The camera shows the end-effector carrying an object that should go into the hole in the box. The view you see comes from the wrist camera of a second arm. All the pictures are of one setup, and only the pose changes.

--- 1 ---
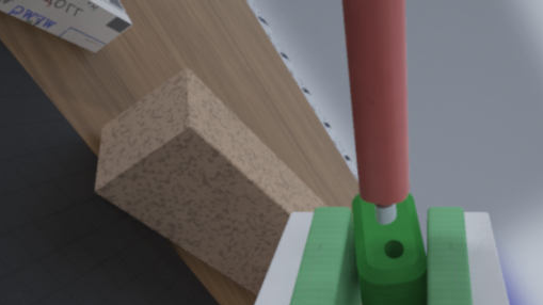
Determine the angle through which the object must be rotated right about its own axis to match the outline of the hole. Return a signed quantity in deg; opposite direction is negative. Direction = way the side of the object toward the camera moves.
19
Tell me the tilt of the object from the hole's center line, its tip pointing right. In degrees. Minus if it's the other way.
0

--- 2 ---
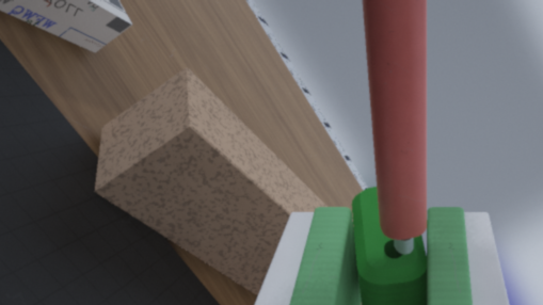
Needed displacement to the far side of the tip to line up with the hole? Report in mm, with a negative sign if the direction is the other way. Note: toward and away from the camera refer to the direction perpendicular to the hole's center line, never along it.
-0.4
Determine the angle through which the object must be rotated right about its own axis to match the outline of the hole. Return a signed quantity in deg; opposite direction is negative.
-8
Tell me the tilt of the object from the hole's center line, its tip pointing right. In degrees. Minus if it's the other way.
0

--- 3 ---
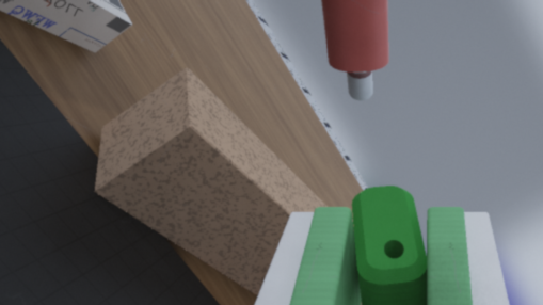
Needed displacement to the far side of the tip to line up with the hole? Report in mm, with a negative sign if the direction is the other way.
0.2
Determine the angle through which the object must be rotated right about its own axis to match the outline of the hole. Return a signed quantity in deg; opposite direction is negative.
0
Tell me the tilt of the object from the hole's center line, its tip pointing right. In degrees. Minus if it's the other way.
-1

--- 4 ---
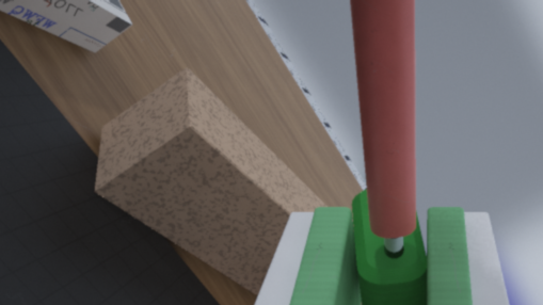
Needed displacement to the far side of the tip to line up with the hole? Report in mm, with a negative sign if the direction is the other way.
0.0
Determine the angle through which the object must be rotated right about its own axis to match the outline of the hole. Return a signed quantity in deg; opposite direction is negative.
0
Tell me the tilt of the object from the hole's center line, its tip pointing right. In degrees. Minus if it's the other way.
0

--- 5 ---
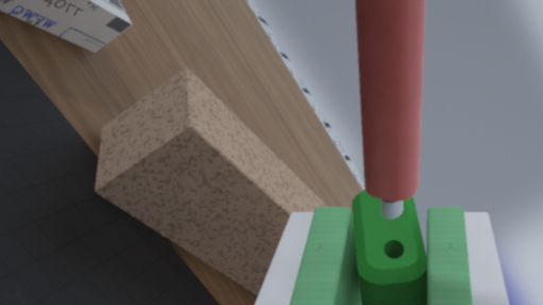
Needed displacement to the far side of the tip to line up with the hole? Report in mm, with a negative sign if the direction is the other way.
3.6
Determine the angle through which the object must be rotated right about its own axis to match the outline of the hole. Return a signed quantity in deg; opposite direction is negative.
23
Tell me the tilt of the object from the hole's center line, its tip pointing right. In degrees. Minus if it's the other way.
-2

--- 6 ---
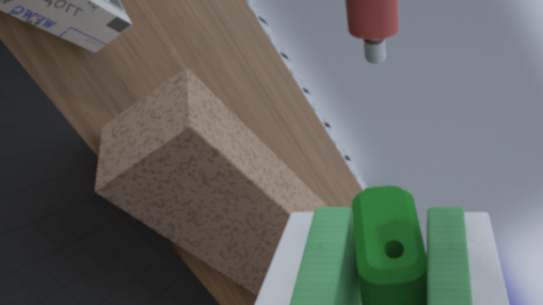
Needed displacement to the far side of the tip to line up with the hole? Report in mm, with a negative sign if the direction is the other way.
-15.6
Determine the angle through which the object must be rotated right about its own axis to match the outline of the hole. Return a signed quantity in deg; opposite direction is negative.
0

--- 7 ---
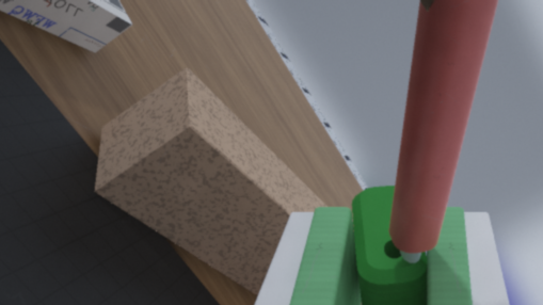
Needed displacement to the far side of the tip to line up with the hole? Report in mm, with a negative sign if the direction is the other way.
2.7
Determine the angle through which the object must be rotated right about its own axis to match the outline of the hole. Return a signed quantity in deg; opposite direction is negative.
-13
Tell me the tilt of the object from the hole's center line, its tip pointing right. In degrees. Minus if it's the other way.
-7

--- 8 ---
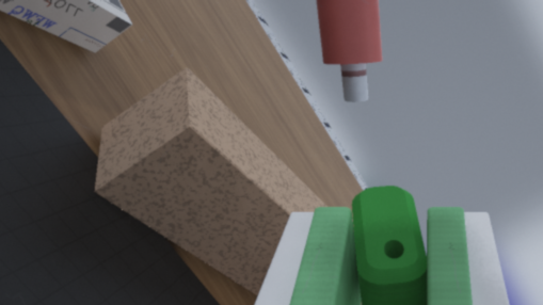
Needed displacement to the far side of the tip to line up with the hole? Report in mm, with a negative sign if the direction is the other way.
0.3
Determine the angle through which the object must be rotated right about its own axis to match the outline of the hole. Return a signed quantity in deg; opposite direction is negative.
0
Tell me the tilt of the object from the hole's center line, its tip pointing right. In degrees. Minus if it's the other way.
0
